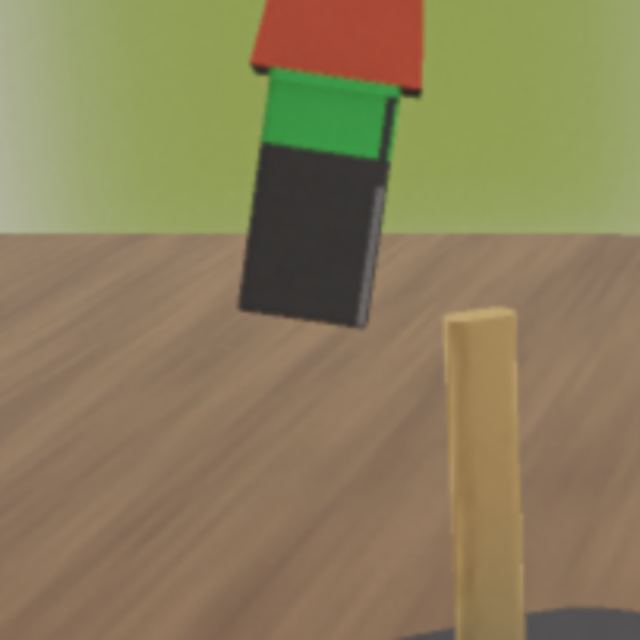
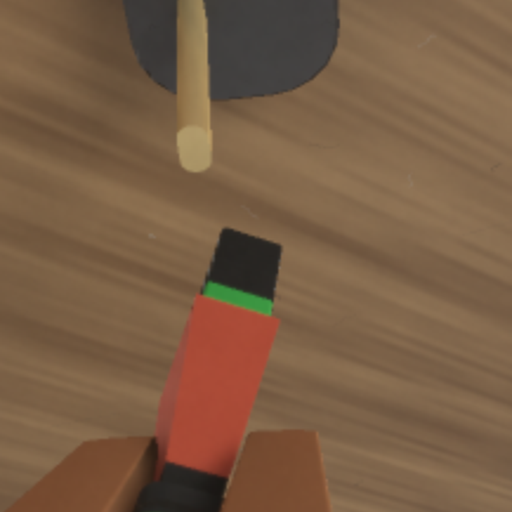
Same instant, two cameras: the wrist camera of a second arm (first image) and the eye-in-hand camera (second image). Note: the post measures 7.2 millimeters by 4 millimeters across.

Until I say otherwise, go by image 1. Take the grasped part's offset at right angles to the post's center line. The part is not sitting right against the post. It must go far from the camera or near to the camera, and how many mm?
Far from the camera, by 10.6 mm.
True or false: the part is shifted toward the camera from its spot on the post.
True
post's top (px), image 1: x=478, y=314
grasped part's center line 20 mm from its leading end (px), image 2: x=220, y=352
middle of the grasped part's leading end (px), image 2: x=240, y=271
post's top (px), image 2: x=194, y=149
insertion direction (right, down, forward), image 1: [0.05, 0.94, 0.33]
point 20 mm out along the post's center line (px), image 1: x=471, y=105
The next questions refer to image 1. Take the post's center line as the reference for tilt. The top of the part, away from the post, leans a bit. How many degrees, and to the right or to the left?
11° to the right
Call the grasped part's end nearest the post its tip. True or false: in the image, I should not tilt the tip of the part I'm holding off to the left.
True
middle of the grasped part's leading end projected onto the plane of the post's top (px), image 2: x=239, y=258
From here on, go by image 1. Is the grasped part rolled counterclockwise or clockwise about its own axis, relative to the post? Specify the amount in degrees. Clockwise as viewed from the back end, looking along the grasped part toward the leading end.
23° clockwise
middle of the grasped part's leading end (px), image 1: x=302, y=320
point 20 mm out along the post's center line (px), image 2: x=195, y=255
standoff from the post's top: 2.7 mm
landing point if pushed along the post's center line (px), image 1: x=304, y=349
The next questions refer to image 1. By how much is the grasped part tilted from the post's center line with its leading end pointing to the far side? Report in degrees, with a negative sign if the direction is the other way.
-13
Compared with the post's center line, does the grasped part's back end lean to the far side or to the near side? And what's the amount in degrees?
13° to the far side
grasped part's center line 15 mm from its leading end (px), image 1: x=326, y=156
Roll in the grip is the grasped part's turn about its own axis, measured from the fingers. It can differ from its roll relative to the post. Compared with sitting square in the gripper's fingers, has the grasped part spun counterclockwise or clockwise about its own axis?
clockwise
